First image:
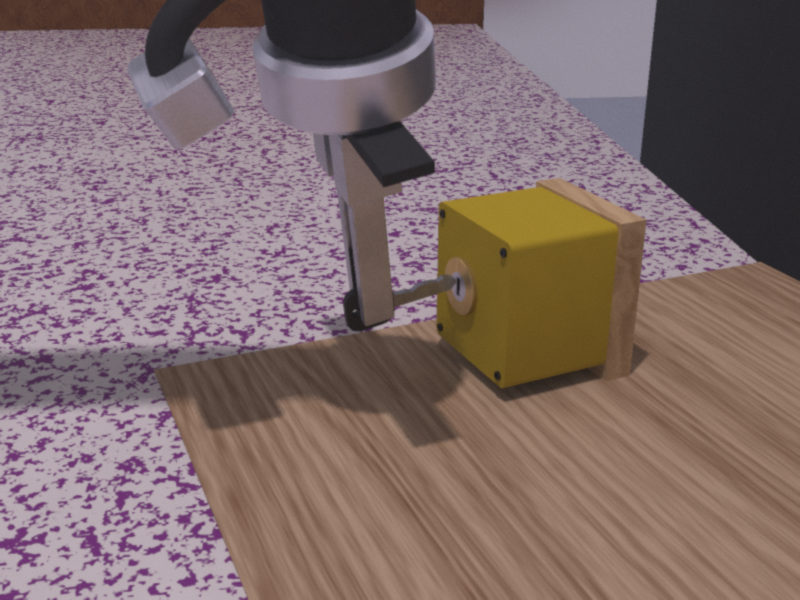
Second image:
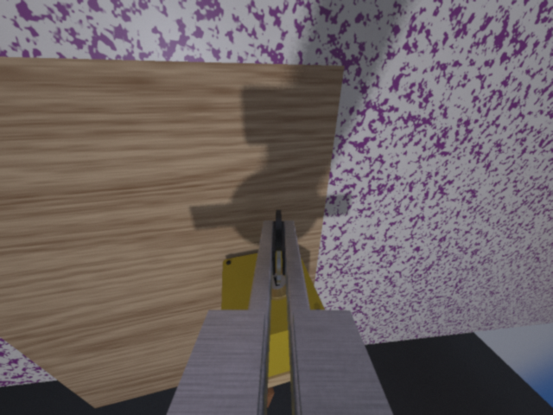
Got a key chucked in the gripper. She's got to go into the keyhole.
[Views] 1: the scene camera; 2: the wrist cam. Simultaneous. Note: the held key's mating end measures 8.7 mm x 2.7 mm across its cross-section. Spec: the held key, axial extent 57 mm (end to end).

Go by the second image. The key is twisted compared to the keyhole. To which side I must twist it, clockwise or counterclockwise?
Counterclockwise
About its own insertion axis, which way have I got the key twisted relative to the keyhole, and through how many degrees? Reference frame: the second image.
Clockwise, through 12.7 degrees.
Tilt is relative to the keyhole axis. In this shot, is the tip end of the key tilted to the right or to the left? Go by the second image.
It's tilted to the left.
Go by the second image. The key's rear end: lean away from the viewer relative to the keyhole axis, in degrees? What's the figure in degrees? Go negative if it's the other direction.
10.1
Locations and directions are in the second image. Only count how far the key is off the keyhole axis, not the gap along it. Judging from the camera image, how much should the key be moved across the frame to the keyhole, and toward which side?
1.7 mm toward the left
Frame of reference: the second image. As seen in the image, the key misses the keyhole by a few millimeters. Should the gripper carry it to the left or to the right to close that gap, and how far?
To the left, 1.7 mm
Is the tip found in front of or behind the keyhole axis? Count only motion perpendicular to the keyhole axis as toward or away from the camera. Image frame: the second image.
in front
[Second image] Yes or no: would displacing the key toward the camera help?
No
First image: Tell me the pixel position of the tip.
(454, 279)
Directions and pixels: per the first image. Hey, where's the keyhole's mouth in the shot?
(458, 286)
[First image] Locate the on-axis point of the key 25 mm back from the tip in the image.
(407, 294)
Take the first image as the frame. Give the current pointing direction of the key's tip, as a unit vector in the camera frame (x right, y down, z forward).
[0.92, -0.29, 0.25]
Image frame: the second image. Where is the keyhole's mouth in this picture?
(276, 280)
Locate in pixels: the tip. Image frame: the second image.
(278, 283)
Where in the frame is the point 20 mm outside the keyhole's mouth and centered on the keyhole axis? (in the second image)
(275, 262)
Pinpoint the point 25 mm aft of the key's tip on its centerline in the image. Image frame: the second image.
(278, 255)
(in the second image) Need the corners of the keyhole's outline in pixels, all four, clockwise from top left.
(273, 276), (277, 275), (280, 285), (275, 286)
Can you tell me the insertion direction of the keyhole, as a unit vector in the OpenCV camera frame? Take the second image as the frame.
[0.05, 0.86, 0.51]
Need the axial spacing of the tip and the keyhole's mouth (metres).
0.0014
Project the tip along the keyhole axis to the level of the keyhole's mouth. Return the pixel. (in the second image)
(279, 284)
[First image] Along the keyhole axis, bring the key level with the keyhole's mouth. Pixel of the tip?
(457, 279)
